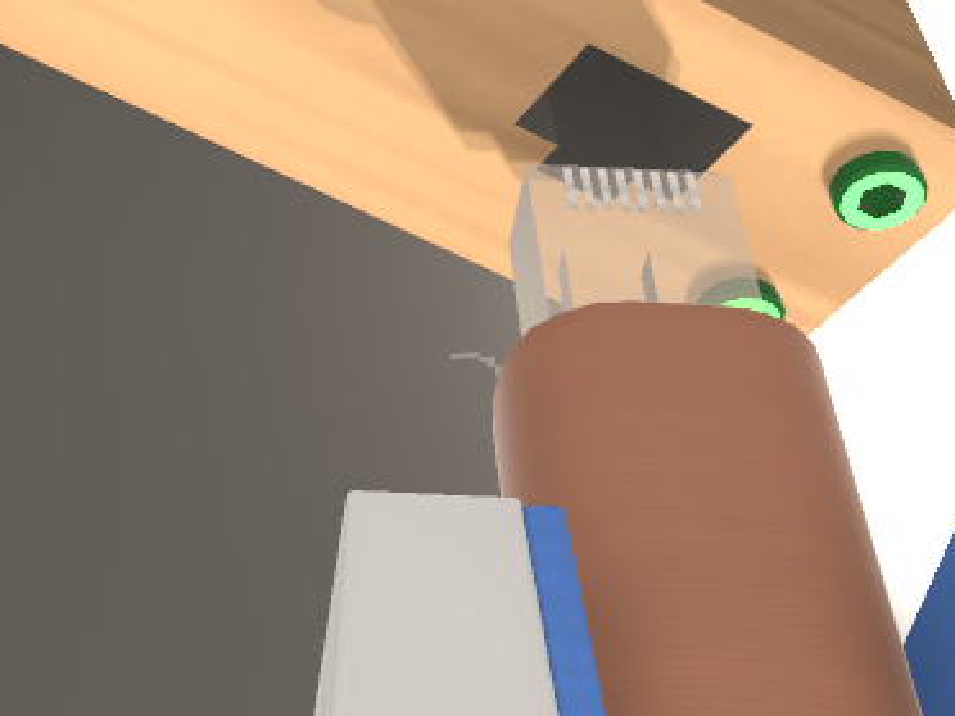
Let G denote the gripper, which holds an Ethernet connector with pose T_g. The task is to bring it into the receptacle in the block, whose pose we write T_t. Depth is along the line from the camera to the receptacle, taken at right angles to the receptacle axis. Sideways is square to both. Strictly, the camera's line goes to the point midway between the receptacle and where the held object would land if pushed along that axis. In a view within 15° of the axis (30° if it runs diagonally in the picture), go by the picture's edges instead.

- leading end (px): (615, 206)
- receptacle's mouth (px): (632, 124)
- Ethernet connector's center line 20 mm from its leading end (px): (665, 457)
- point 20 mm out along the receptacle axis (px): (693, 354)
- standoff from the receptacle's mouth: 4.3 mm
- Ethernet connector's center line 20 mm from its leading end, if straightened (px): (674, 450)
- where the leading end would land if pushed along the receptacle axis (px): (604, 161)

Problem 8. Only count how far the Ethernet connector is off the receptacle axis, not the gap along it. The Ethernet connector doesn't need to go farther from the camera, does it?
No, it doesn't.

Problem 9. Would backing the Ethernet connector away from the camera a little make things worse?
Yes

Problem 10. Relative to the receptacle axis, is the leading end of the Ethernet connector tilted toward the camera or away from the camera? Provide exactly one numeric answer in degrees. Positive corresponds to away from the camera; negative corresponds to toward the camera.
-1

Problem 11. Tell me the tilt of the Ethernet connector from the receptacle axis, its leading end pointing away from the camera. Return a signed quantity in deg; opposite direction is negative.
-1

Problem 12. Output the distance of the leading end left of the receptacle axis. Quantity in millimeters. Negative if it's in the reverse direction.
2.1

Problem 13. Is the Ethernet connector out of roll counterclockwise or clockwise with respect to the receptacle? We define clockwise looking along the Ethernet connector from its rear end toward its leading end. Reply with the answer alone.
counterclockwise

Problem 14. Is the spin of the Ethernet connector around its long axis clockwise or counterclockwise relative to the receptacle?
counterclockwise
